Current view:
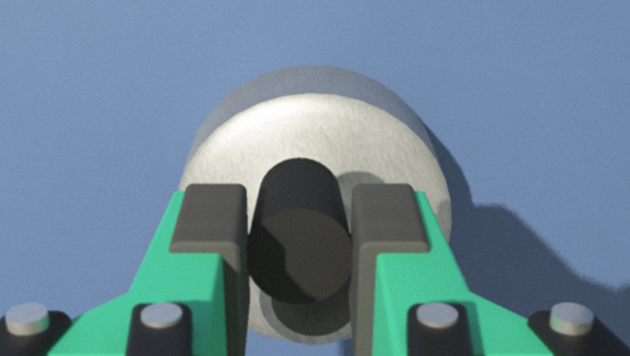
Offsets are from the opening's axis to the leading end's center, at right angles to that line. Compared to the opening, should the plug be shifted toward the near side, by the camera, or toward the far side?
Toward the far side, 21.6 mm.

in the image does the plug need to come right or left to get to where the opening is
right

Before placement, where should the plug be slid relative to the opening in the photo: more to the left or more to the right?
It should be slid more to the right.
